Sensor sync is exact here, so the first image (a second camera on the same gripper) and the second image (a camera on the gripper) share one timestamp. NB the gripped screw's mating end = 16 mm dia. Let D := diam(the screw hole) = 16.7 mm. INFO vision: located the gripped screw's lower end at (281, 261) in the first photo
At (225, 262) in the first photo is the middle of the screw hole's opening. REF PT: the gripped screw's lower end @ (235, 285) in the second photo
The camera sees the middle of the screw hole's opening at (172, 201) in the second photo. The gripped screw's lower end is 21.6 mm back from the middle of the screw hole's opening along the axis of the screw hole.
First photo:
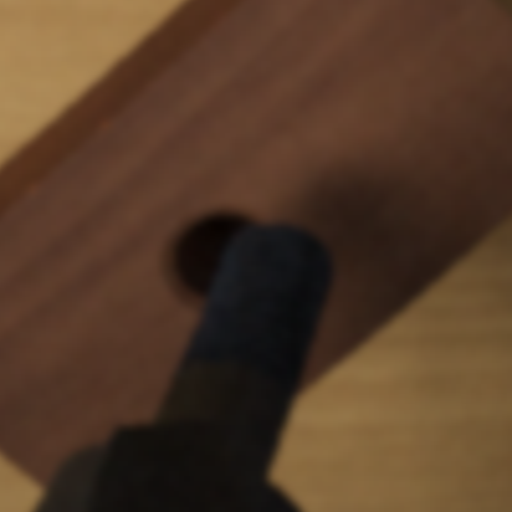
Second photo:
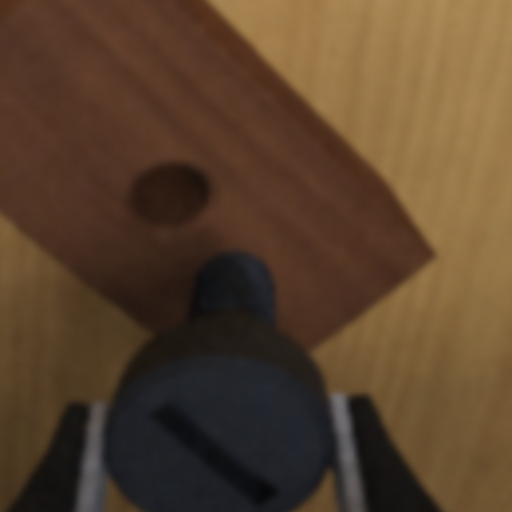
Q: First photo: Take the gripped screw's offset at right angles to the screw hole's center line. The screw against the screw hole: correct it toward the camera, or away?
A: away
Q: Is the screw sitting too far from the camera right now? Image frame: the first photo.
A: No
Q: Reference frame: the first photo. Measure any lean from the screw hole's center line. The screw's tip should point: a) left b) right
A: a
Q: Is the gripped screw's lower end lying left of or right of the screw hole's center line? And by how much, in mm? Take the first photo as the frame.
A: 8.5 mm right
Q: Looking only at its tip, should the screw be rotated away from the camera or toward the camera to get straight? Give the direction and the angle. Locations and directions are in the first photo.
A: Away from the camera, 12°
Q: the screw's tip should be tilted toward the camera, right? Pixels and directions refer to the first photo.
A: no
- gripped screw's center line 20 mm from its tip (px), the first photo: (249, 350)
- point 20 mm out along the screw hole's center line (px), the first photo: (230, 316)
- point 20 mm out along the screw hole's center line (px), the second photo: (186, 255)
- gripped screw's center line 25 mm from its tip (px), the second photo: (229, 334)
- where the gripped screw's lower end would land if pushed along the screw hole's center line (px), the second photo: (215, 226)
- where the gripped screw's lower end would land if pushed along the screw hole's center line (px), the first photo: (270, 207)
